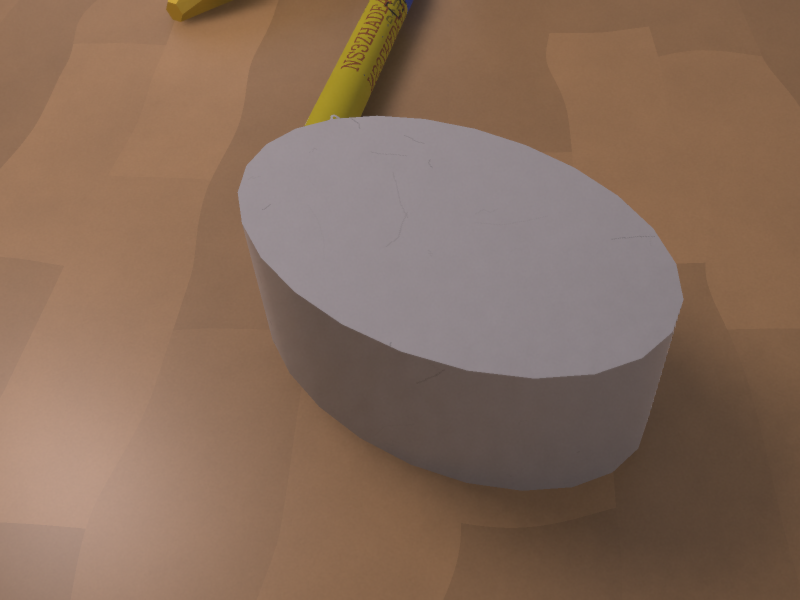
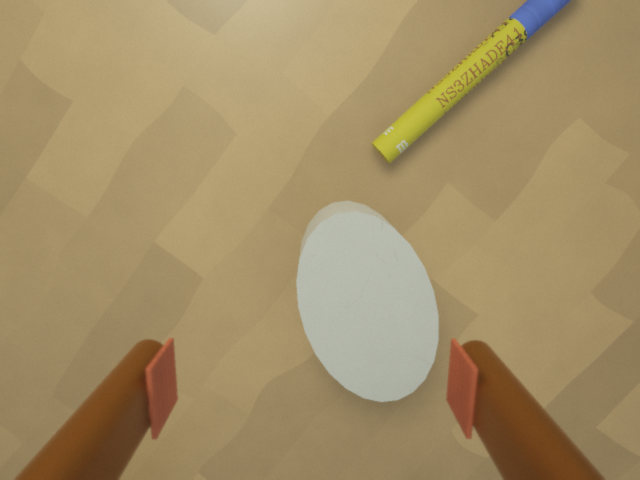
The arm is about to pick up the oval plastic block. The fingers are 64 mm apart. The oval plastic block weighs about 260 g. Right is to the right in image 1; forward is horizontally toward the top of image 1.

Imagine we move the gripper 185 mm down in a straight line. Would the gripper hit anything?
Yes.
